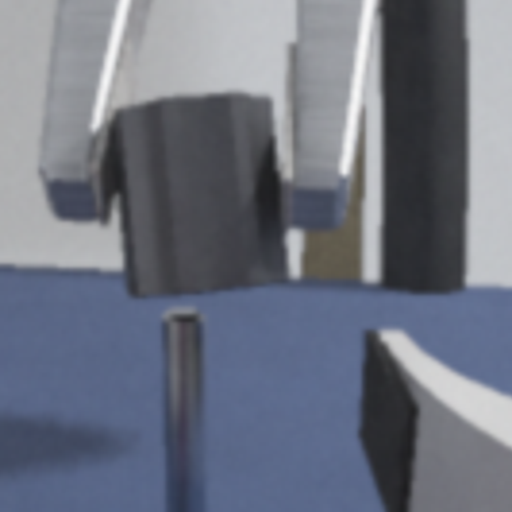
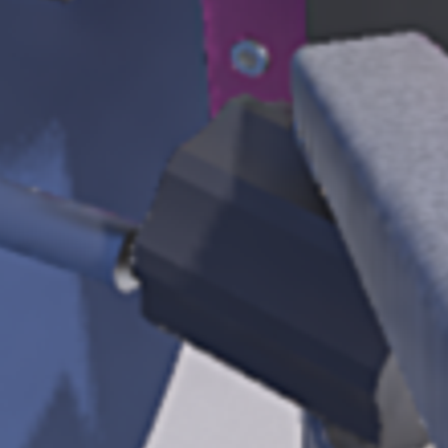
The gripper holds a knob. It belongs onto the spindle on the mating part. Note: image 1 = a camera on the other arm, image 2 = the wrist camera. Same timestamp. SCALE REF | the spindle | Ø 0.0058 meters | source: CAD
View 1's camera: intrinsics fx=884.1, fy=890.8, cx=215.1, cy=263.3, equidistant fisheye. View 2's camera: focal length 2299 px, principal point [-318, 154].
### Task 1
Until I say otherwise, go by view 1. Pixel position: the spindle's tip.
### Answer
[183, 311]
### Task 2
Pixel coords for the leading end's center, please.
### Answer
[208, 288]
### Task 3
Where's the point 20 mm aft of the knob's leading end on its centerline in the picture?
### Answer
[192, 133]
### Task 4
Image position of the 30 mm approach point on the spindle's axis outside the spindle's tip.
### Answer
[181, 85]
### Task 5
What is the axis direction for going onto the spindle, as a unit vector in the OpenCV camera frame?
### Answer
[0.00, 0.99, 0.15]
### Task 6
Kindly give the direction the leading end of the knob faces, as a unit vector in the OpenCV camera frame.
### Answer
[0.10, 0.99, 0.03]
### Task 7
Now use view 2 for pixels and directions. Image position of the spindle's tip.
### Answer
[143, 259]
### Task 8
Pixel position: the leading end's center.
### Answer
[213, 210]
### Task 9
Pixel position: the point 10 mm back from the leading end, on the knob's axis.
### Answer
[314, 261]
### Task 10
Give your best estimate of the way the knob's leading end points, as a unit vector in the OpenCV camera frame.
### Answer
[-0.65, -0.39, 0.65]
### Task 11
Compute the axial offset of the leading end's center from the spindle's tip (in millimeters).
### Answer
4 mm
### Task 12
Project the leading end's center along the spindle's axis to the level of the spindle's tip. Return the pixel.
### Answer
[171, 197]
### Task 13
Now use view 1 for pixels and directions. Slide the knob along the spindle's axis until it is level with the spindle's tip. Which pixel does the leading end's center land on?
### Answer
[208, 318]
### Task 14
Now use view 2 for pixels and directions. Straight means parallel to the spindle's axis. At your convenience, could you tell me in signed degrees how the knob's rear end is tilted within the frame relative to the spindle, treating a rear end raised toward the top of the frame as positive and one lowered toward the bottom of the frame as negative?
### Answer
-9°
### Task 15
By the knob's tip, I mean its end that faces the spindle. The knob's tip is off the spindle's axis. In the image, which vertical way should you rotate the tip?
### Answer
Down
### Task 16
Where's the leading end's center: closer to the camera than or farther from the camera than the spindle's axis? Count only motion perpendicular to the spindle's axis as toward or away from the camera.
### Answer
Farther
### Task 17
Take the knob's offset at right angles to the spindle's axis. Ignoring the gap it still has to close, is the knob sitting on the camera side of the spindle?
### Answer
No
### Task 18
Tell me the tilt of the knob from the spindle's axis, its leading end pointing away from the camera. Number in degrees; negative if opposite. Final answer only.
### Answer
2
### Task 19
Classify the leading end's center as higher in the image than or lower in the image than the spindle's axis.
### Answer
Higher
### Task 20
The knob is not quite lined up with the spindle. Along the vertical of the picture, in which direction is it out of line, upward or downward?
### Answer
Upward
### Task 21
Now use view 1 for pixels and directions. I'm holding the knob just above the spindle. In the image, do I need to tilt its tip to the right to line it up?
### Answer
No
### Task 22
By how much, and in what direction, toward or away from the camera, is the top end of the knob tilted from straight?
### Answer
7° away from the camera
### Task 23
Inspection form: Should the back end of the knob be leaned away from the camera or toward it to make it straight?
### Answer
The back end should be leaned 7° toward the camera.
